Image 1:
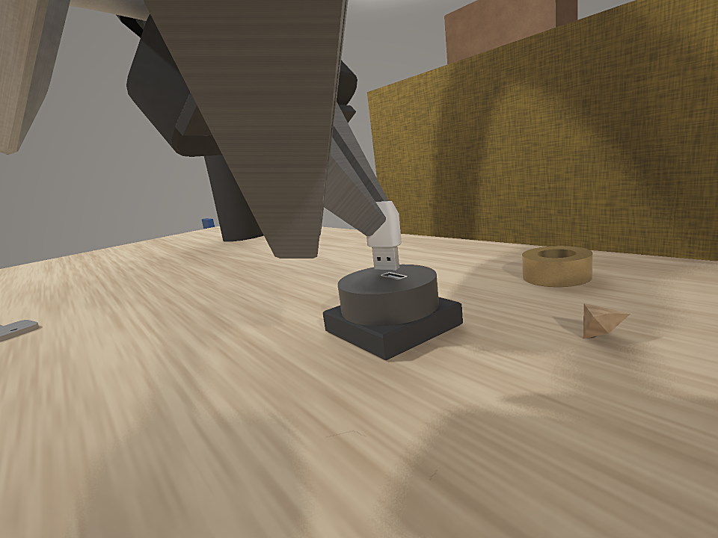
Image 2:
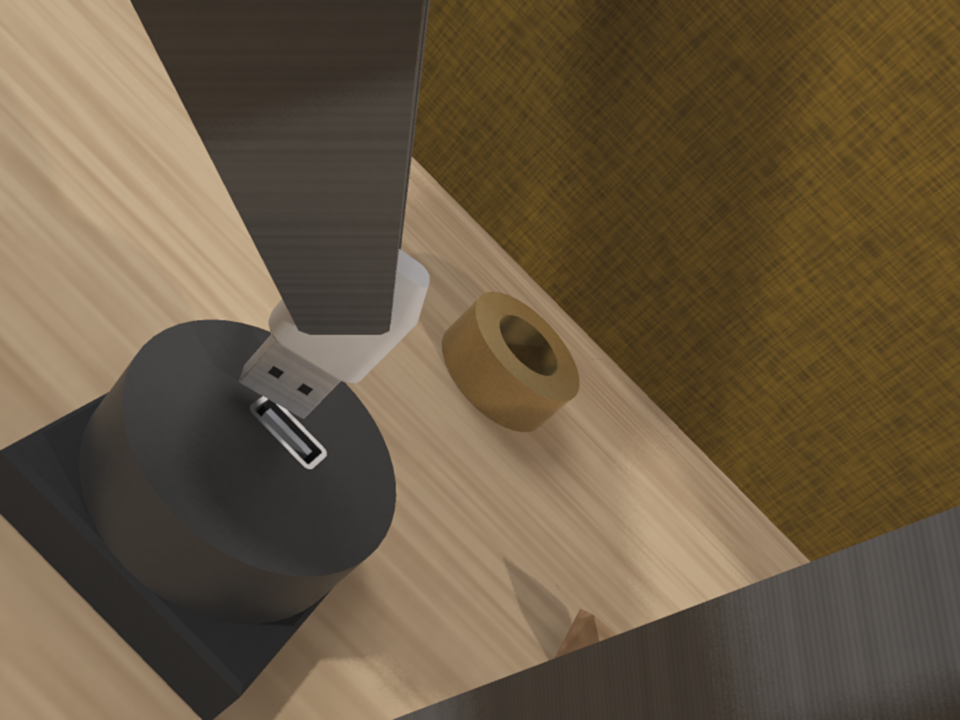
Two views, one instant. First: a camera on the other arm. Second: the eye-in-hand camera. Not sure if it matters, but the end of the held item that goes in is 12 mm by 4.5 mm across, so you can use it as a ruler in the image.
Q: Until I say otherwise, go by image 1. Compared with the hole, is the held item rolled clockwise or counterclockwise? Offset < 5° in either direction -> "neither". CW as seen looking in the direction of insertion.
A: counterclockwise
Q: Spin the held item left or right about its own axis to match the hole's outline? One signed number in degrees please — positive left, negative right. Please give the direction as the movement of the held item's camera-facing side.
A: 25
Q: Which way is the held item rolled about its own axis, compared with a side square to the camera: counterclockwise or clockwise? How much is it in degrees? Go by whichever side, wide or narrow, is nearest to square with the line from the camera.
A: clockwise, 26°
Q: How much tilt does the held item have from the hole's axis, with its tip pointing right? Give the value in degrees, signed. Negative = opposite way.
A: -1
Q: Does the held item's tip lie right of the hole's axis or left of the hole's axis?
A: left
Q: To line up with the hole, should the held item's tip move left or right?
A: right
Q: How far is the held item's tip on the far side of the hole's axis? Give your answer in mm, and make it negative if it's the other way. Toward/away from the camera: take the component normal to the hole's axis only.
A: 5.4
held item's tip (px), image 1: (386, 268)
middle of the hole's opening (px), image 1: (393, 275)
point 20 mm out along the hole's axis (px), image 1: (389, 235)
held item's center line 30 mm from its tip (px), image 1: (380, 208)
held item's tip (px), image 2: (273, 392)
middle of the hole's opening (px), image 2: (288, 431)
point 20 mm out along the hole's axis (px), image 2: (359, 355)
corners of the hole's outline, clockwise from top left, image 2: (253, 409), (270, 397), (322, 452), (307, 465)
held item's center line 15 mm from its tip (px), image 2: (326, 335)
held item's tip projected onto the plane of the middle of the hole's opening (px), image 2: (266, 401)
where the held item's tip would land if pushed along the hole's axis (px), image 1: (387, 273)
